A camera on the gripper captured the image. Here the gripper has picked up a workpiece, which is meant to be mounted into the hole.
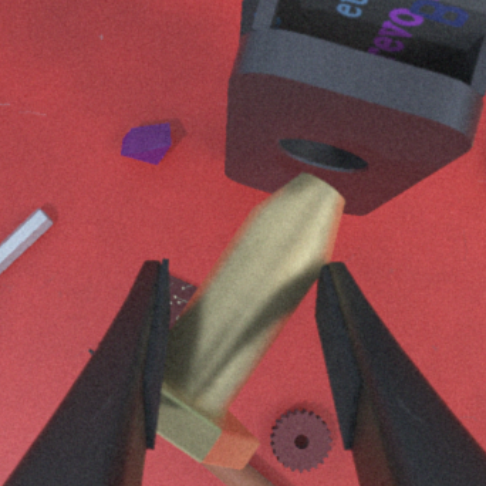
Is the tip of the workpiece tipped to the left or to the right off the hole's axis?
Right

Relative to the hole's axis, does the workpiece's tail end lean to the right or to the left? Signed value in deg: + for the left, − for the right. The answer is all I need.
18.4

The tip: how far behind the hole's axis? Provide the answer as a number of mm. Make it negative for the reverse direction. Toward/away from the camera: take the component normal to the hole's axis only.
-31
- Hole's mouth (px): (322, 156)
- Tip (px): (322, 188)
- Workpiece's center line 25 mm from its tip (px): (249, 296)
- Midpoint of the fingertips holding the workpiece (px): (243, 287)
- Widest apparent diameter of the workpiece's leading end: 52 px
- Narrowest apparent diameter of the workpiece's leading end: 11 px
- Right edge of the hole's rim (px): (366, 168)
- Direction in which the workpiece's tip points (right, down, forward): [0.56, -0.83, 0.02]
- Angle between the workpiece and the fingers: 65.3°

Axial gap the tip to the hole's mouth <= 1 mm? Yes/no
No
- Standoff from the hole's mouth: 14 mm
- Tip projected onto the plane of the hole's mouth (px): (342, 120)
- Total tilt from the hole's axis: 18.4°
